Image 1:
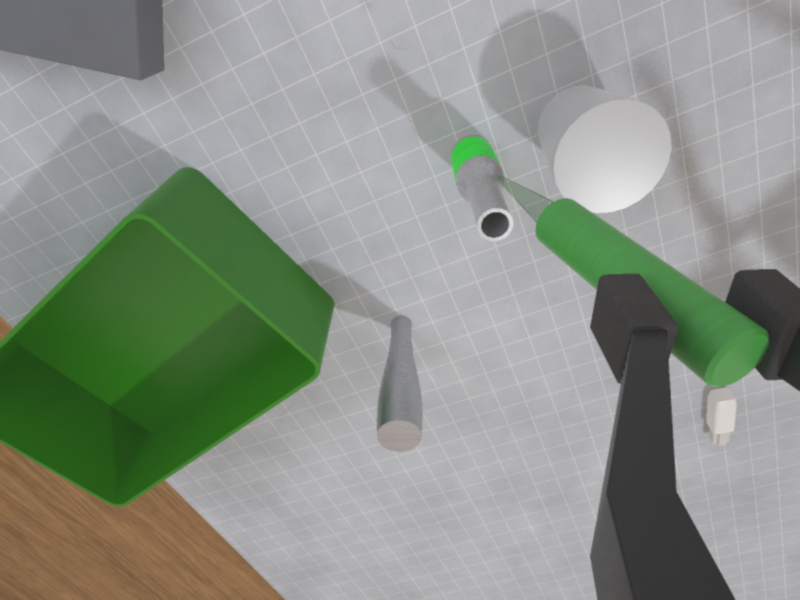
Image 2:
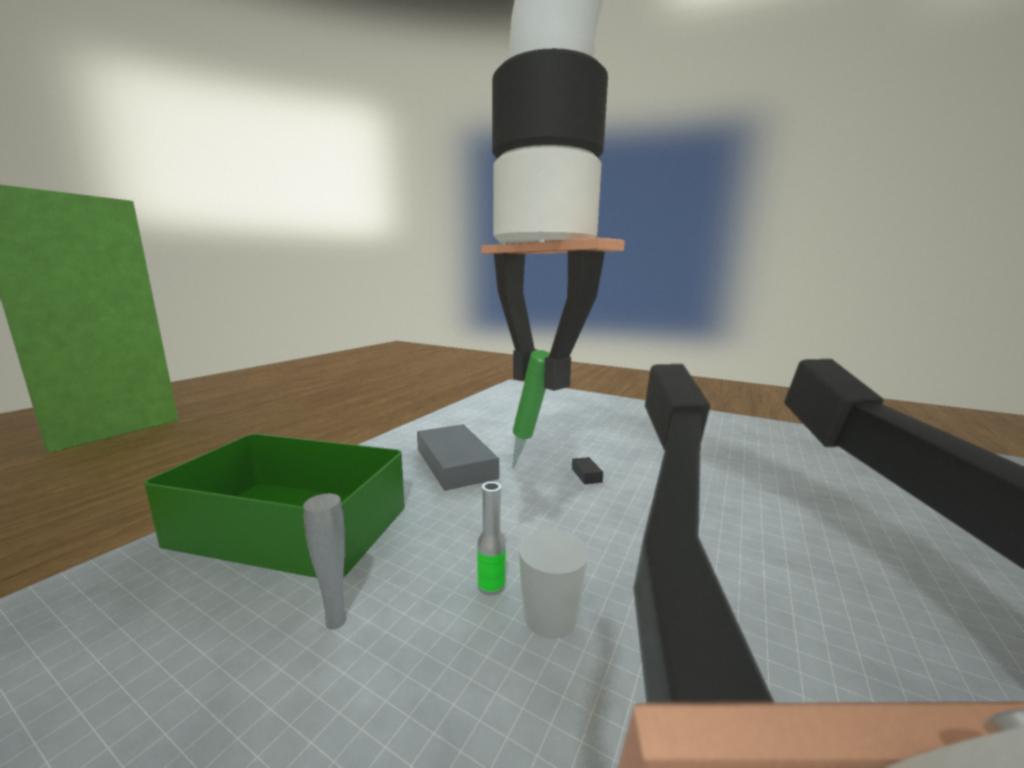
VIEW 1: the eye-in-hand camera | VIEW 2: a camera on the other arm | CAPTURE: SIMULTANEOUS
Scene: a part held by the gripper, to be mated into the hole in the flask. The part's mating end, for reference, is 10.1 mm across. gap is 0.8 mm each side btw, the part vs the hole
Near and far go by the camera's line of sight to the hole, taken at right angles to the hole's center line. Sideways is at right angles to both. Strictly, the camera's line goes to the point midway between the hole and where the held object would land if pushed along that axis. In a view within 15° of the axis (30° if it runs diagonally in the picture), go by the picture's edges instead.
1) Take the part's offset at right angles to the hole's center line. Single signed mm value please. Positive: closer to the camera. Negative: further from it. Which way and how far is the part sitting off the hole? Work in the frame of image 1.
21.7

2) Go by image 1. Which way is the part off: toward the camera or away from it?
Toward the camera, 21.7 mm.

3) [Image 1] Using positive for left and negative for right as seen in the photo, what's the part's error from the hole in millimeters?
-7.9 mm

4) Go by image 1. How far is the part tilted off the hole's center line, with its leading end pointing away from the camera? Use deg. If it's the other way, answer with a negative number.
-12

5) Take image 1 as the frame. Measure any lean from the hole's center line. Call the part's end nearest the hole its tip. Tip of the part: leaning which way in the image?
Left

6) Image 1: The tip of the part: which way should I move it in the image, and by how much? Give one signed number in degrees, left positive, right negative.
-17°
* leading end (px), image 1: [499, 177]
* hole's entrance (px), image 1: [495, 225]
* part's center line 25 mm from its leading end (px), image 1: [535, 205]
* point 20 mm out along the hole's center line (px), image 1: [502, 247]
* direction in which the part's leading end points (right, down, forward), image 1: [-0.34, -0.55, 0.76]
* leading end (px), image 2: [513, 467]
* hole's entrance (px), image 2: [491, 486]
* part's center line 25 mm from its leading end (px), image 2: [519, 444]
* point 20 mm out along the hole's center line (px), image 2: [491, 463]
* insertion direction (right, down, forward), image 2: [-0.01, 0.97, 0.26]
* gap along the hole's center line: 8.7 mm
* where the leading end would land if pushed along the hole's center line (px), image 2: [513, 477]
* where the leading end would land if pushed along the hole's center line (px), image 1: [496, 169]
